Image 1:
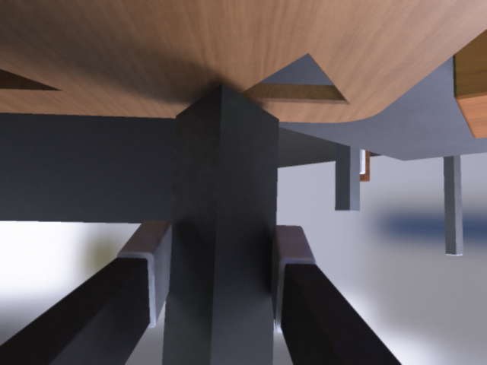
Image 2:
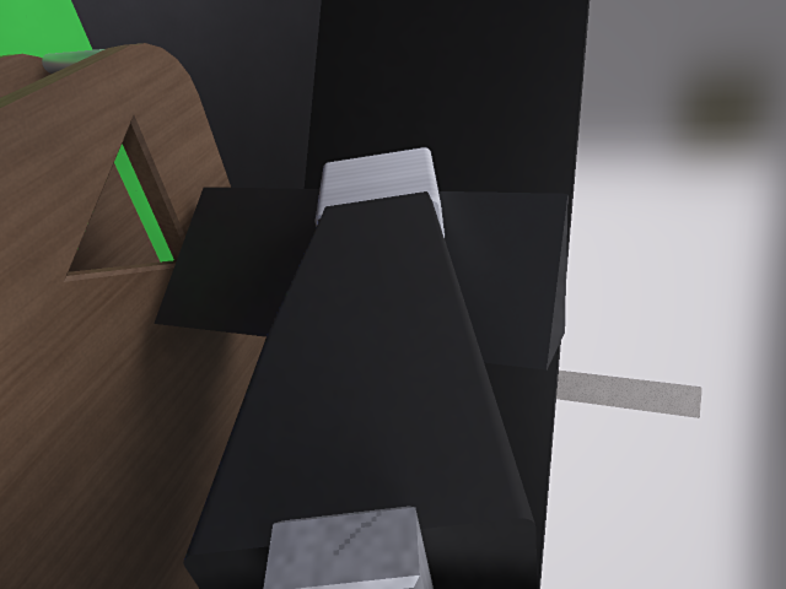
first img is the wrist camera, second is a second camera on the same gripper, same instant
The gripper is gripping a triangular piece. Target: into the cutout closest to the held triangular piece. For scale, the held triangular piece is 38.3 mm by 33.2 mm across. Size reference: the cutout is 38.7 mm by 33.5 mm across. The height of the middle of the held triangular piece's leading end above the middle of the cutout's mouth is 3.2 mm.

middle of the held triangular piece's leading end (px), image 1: [226, 108]
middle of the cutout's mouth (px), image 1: [294, 89]
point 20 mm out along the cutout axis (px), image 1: [293, 153]
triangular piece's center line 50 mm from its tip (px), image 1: [219, 257]
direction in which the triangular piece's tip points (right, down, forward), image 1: [0.04, -0.99, 0.10]
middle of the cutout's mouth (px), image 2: [137, 220]
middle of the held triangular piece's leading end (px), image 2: [204, 271]
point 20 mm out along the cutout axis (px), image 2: [208, 223]
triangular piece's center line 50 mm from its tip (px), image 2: [378, 284]
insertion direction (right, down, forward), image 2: [-0.93, -0.08, 0.35]
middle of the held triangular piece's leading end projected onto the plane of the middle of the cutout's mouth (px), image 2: [194, 270]
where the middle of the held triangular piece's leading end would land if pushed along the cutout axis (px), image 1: [226, 98]

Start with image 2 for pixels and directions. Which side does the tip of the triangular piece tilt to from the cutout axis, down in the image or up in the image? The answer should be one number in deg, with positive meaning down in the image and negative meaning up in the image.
0.0

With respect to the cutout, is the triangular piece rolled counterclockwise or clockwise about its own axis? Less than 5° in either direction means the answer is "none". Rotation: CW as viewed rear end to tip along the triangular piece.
none

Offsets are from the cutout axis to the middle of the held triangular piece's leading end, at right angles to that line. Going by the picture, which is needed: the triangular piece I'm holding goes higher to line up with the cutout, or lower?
higher

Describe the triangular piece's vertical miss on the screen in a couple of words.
Too far down

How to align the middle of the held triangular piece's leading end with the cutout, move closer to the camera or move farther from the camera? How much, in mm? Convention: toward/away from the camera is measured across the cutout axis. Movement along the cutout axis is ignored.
closer, 21.1 mm

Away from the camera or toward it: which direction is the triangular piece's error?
Away from the camera.
